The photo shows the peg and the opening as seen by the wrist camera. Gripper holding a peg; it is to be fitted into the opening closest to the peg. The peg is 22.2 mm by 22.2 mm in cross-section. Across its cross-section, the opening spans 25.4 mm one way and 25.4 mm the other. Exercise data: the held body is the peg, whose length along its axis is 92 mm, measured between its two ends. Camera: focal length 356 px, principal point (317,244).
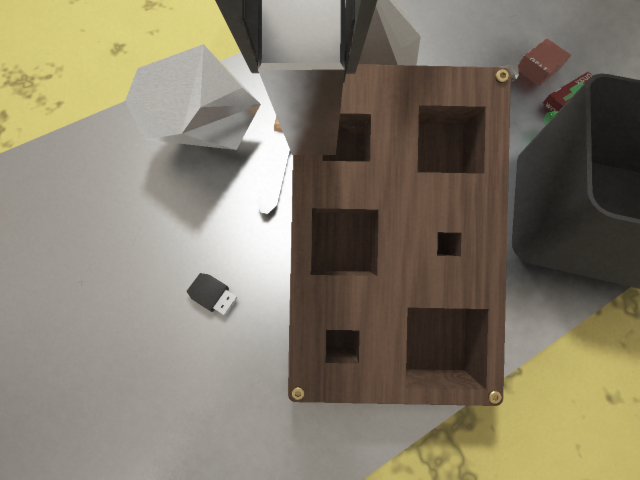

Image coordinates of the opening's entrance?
(346,137)
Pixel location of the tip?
(313,133)
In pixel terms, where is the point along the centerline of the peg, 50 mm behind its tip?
(309,92)
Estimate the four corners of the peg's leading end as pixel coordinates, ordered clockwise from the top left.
(294,114), (333,114), (333,153), (294,153)
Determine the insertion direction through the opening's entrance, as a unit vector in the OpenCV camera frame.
[0.00, -0.01, 1.00]
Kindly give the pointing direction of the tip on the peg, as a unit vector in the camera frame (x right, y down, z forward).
[0.02, -0.01, 1.00]
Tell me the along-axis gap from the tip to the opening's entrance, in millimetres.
7.2 mm
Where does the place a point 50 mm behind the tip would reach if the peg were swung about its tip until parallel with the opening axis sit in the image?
(312,92)
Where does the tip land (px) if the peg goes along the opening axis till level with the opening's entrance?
(314,137)
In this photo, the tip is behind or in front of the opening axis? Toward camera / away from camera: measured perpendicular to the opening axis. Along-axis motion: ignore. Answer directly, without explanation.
In front
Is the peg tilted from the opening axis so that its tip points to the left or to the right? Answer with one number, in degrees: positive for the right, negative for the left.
1
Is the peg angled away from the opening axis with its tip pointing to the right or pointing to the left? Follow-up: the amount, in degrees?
Right, 1°
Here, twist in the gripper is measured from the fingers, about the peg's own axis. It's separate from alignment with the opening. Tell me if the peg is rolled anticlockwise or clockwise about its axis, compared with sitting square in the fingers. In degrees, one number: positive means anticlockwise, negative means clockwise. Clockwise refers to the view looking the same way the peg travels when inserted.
0
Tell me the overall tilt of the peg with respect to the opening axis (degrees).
2°
